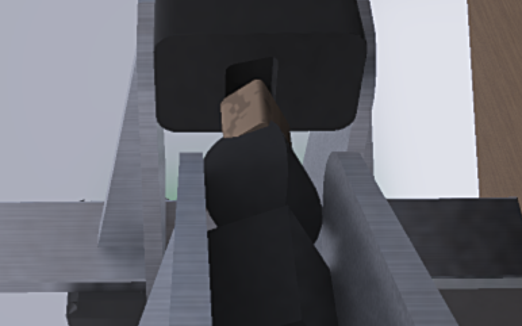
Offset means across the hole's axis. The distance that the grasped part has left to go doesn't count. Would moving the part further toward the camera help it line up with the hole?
No

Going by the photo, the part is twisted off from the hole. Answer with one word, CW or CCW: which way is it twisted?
CCW

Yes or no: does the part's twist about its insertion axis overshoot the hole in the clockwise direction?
No

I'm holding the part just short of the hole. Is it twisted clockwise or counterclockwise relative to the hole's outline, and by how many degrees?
Counterclockwise, 26 degrees.
